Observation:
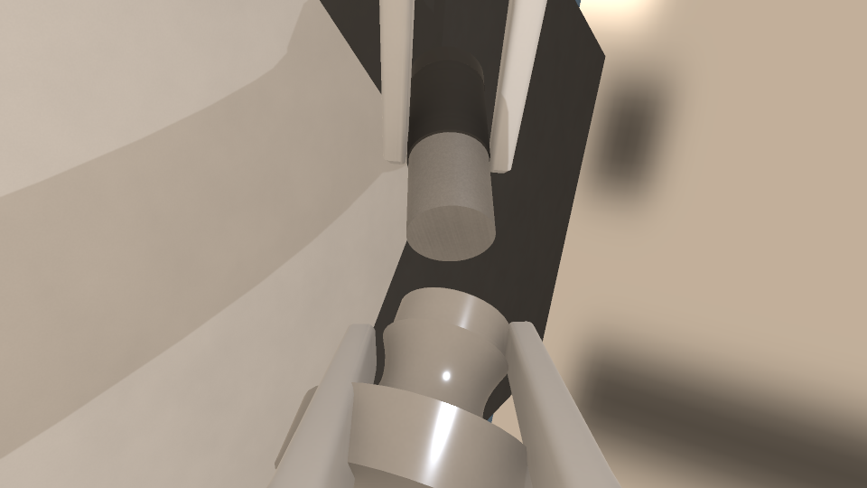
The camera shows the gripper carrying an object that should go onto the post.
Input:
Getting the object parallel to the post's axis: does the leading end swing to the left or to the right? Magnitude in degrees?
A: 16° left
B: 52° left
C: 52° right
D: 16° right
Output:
A
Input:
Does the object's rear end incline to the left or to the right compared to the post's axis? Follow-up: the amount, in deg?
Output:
16° left
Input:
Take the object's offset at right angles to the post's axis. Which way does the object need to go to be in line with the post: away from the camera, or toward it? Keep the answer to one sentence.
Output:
It needs to go toward the camera.
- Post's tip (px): [450, 235]
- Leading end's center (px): [454, 320]
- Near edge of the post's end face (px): [450, 205]
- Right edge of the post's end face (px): [495, 233]
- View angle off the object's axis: 61°
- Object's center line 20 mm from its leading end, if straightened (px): [457, 393]
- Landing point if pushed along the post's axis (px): [452, 240]
